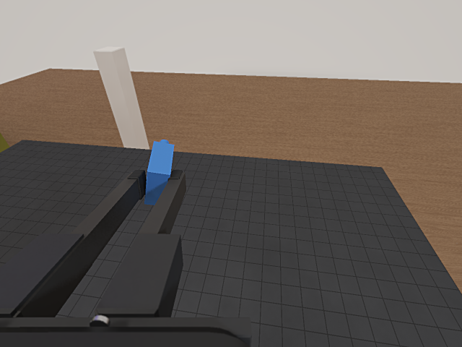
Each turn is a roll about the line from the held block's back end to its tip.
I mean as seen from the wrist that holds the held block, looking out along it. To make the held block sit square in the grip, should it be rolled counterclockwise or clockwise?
counterclockwise

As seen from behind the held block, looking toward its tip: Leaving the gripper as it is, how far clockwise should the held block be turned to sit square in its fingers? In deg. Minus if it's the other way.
-17

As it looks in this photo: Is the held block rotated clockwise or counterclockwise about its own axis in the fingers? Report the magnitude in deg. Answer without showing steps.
clockwise, 17 degrees
